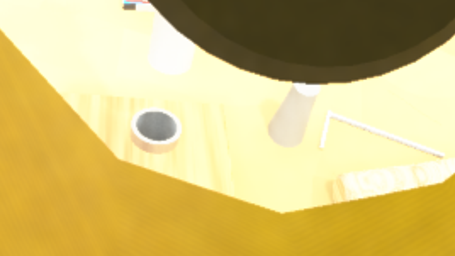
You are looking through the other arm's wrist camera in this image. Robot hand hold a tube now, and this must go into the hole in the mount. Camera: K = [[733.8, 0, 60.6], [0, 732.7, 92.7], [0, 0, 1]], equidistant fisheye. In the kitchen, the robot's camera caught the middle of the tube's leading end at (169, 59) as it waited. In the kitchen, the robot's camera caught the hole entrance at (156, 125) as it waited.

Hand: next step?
It's lined up and straight, so push it straight in.
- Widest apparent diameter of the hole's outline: 42 px
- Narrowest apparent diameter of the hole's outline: 30 px
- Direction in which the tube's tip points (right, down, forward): [-0.05, 0.73, 0.69]
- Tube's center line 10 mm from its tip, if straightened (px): (173, 40)
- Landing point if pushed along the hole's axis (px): (156, 126)
